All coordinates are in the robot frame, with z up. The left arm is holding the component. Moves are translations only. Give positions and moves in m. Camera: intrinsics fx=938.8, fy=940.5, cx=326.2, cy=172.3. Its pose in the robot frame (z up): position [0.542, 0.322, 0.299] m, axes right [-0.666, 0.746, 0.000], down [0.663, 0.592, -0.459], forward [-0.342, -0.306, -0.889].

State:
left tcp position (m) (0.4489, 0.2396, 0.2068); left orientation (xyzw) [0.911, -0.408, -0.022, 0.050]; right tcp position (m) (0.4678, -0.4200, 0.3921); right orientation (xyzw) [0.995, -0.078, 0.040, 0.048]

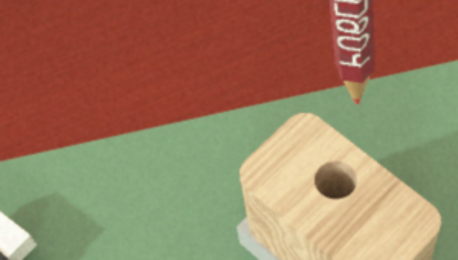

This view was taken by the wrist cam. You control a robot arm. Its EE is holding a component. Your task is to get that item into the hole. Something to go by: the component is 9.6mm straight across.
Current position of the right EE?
(0.4678, -0.4200, 0.3921)
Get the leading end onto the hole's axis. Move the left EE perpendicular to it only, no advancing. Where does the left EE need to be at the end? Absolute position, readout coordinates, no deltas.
(0.4519, 0.2355, 0.2068)
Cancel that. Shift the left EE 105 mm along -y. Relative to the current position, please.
(0.0000, -0.1050, 0.0000)
